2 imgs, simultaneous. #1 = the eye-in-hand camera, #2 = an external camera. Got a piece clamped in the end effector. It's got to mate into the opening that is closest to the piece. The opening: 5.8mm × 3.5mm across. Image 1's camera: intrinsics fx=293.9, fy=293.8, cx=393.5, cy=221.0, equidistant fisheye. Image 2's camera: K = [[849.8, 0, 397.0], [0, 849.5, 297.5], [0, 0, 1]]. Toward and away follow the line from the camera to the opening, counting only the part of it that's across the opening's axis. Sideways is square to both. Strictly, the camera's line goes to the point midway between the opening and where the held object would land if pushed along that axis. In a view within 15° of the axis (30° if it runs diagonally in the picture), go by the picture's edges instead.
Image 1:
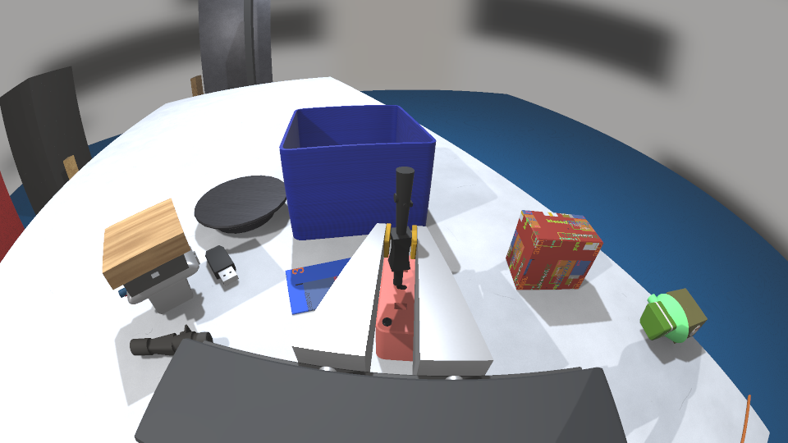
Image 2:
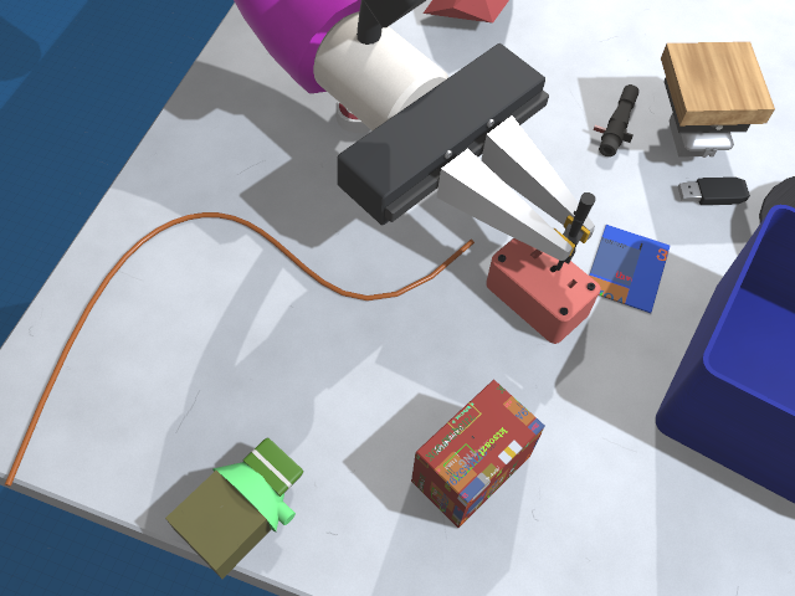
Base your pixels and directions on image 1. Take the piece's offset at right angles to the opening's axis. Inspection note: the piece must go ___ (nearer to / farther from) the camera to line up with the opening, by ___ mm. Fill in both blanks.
Nearer to, 2 mm

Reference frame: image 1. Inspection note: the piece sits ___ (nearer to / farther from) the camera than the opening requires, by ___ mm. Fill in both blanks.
Farther from, 2 mm

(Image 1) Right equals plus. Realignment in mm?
2 mm

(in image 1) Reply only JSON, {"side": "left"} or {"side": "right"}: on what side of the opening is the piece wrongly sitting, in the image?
{"side": "left"}

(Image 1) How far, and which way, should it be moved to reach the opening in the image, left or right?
2 mm right
